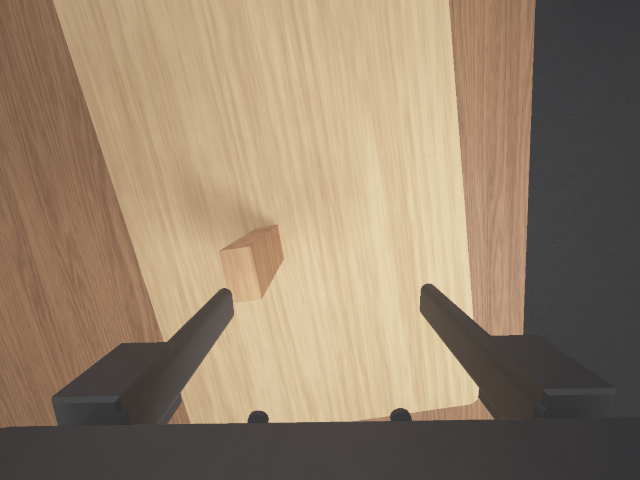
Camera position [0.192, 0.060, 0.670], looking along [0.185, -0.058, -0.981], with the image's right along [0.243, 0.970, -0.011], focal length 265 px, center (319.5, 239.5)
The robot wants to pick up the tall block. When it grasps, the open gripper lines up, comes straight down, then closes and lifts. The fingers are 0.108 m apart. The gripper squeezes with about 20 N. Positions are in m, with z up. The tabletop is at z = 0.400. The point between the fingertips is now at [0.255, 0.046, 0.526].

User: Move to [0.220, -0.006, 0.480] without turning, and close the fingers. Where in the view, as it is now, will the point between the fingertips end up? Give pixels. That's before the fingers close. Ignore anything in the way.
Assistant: [246, 247]

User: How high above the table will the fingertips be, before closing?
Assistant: 0.080 m

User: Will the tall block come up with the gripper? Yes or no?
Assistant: Yes
